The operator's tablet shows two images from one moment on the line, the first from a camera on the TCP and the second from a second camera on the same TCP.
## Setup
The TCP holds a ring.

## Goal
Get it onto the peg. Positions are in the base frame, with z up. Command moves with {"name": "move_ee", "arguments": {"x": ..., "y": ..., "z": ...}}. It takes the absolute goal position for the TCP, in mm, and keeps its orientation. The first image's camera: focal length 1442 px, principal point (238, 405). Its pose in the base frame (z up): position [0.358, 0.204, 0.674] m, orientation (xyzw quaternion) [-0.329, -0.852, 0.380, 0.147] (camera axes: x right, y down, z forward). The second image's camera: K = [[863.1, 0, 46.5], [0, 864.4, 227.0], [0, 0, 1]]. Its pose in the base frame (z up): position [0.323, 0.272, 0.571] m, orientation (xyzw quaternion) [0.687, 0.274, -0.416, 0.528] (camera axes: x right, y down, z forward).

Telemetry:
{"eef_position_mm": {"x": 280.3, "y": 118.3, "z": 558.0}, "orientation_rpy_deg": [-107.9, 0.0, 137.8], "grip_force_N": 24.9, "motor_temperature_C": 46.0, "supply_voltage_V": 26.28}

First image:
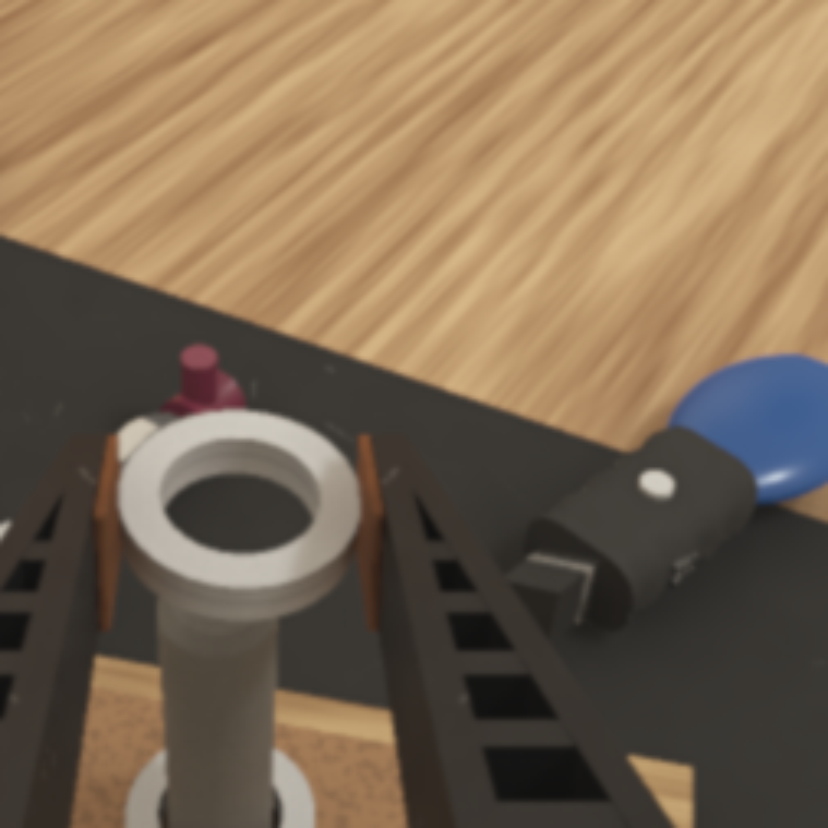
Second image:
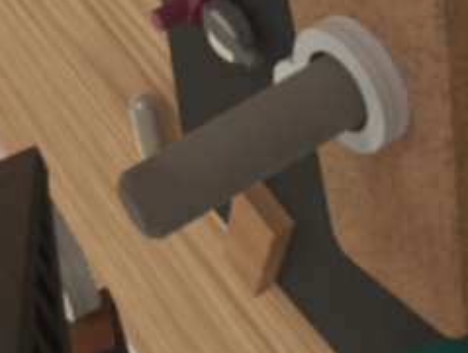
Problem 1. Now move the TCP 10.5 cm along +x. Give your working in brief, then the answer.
Now at {"x": 280.3, "y": 118.3, "z": 558.0}
Move by {"x": 105.0, "y": 0.0, "z": 0.0}
x: 280.3 + 105.0 = 385.3
y: 118.3 + 0.0 = 118.3
z: 558.0 + 0.0 = 558.0
Answer: {"name": "move_ee", "arguments": {"x": 385.3, "y": 118.3, "z": 558.0}}
